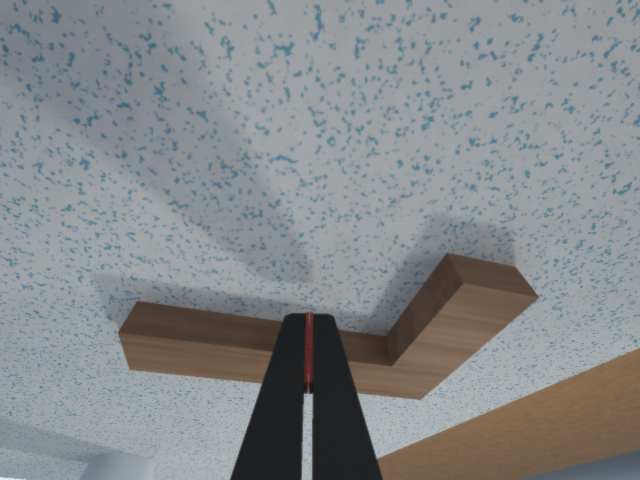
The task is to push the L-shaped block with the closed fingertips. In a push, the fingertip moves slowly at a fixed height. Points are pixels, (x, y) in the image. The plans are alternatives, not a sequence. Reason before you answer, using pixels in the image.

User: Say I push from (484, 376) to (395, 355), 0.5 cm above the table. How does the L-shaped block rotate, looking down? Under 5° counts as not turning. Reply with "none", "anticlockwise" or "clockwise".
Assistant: Center of mass: (335, 346)
Looking along the push, its line passes 0.1 cm right of the center of mass.
That leaves almost no lever to turn it.
Answer: none

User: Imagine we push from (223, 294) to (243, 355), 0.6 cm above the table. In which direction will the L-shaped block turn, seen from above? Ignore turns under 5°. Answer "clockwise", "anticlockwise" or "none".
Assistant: Center of mass: (335, 346)
Looking along the push, its line passes 4.1 cm right of the center of mass.
Pushing on the right turns it counterclockwise.
Answer: anticlockwise

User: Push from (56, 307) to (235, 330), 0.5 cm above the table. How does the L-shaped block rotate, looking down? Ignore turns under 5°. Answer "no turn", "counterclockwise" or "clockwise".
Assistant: Center of mass: (335, 346)
Looking along the push, its line passes 0.1 cm right of the center of mass.
That leaves almost no lever to turn it.
Answer: no turn

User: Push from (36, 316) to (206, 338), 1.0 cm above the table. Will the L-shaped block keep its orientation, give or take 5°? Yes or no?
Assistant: Center of mass: (335, 346)
Looking along the push, its line passes 0.1 cm right of the center of mass.
That leaves almost no lever to turn it.
Answer: Yes
